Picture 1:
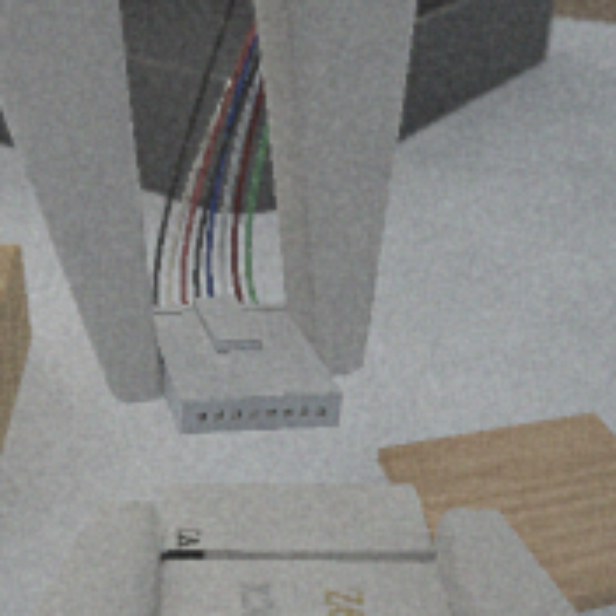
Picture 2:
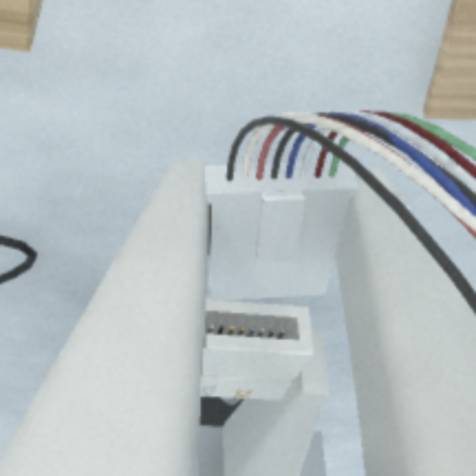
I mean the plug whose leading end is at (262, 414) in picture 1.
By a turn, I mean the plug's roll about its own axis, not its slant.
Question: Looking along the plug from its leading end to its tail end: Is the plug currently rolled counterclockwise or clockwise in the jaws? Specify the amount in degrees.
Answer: 5 degrees clockwise
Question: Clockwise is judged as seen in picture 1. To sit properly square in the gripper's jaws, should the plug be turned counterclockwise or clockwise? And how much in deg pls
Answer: 5 degrees counterclockwise
